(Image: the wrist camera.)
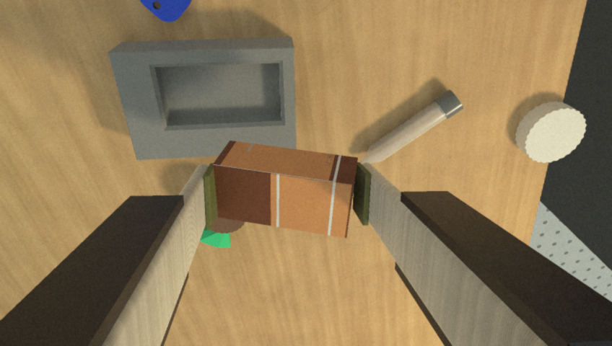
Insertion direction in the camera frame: [-0.09, -0.52, 0.85]
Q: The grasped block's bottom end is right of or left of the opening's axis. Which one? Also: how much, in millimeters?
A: Right, 36.5 mm
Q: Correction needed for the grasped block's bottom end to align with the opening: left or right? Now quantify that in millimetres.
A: Left, 36.5 mm
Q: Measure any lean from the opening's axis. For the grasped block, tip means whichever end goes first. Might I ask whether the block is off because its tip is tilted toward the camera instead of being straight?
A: Yes
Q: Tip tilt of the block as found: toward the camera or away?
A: As found, the tip is tilted 4° toward the camera.
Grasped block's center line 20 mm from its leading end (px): (281, 200)
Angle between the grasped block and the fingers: 25 degrees
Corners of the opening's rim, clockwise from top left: (153, 68), (278, 64), (281, 122), (166, 127)
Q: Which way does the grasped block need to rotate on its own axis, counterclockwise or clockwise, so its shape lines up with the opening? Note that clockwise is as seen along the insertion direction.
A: Counterclockwise
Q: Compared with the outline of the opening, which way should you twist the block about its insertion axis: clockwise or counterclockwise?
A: Twist it counterclockwise.
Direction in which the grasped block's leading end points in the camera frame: [0.19, -0.54, 0.82]
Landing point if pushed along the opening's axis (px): (287, 133)
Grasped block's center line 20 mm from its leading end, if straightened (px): (294, 199)
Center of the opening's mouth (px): (220, 96)
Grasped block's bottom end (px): (291, 174)
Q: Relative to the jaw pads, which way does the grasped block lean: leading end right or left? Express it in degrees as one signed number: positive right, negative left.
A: 16
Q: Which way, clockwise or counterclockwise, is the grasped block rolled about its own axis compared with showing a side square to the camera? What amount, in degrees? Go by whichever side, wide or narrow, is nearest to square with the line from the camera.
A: Counterclockwise, 16 degrees
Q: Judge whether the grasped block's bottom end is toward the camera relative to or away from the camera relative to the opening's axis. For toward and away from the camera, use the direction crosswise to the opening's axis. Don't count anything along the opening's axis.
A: Away
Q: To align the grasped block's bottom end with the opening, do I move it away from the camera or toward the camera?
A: Toward
